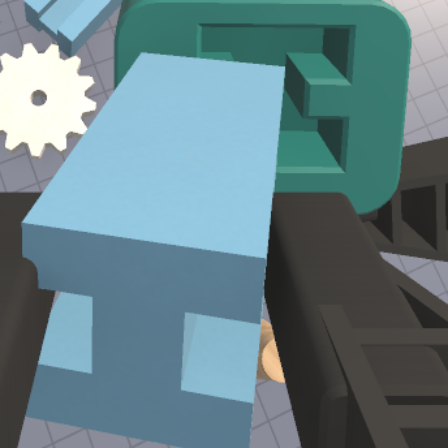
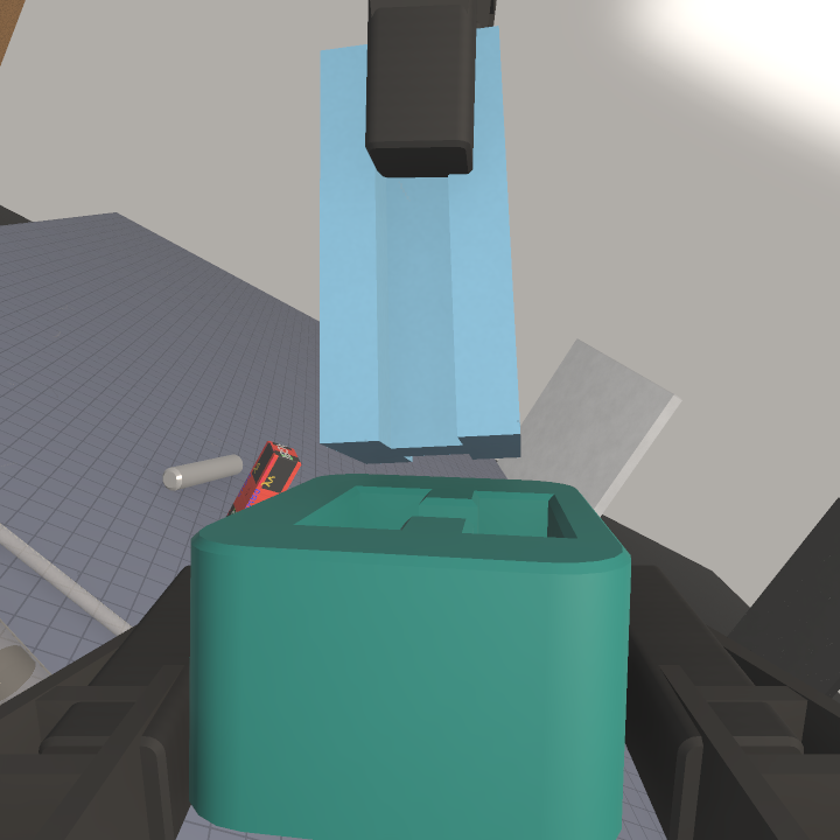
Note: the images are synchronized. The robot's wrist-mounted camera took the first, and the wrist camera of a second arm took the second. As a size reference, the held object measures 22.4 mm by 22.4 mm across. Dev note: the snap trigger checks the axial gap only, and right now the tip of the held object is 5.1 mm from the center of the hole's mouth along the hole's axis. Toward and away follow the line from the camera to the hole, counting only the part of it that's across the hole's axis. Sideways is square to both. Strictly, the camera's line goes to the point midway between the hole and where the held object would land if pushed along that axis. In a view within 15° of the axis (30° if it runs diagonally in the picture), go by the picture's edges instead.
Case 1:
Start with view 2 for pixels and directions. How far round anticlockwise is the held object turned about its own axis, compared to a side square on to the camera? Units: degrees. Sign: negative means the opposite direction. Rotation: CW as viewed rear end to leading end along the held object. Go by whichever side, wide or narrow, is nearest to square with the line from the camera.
-8
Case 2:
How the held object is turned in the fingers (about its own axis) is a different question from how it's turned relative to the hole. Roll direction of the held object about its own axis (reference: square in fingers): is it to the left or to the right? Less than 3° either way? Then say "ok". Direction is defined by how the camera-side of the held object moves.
ok
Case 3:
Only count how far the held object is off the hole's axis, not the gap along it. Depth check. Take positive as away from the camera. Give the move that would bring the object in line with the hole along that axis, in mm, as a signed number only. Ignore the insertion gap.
-11.3
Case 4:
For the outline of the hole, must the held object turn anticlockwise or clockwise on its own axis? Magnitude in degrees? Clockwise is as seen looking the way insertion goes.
2° anticlockwise
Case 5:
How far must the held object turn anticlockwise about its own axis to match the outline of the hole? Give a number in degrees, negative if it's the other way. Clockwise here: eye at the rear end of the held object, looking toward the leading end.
2
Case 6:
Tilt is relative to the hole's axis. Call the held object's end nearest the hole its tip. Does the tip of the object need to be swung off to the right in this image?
No.
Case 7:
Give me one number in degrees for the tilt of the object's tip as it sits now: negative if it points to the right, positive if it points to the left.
-3°
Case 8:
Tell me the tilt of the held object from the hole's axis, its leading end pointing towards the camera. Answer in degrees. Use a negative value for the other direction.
12
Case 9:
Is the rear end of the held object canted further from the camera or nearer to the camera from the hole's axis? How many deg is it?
12° further
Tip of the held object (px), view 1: (208, 125)
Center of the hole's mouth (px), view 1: (273, 100)
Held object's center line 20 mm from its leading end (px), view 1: (187, 187)
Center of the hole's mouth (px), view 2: (444, 506)
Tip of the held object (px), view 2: (431, 451)
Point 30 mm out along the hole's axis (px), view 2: (451, 229)
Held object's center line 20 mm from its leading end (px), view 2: (427, 300)
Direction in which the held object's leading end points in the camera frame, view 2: [0.03, 0.98, -0.17]
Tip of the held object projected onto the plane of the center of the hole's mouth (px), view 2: (430, 491)
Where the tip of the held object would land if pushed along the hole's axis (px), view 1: (205, 115)
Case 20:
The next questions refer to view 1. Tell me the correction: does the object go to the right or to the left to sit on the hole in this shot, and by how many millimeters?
To the right, 11.3 millimeters
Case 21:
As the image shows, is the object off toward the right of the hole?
No
